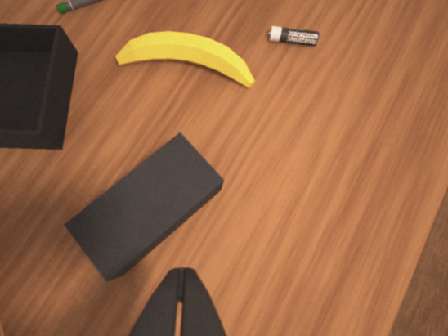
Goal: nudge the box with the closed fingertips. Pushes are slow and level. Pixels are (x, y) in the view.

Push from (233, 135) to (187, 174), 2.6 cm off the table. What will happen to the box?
It slides along with almost no turn.
